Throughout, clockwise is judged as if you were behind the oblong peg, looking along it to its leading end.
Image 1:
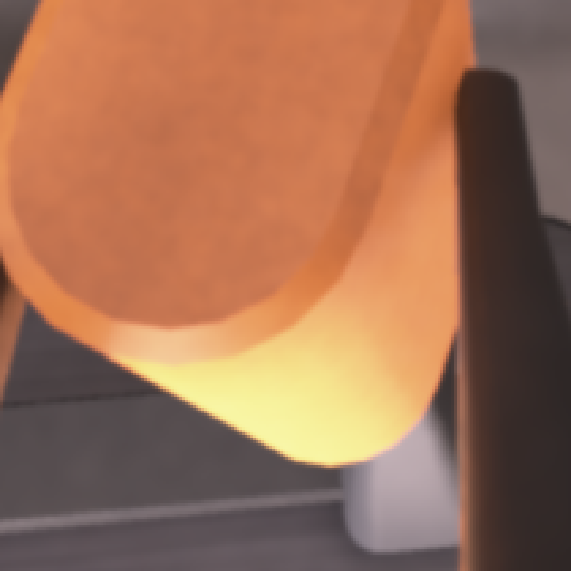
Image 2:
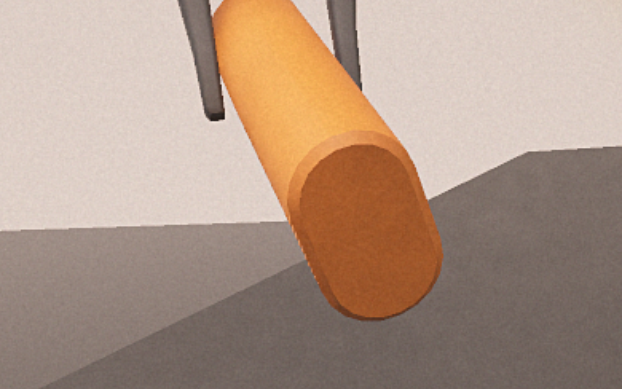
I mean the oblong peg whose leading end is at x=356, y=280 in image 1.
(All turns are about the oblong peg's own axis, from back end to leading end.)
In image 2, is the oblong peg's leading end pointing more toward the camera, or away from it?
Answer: Toward

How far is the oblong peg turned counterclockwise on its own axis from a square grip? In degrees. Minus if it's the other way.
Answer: -17

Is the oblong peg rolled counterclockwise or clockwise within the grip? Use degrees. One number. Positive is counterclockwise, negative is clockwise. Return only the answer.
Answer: -17
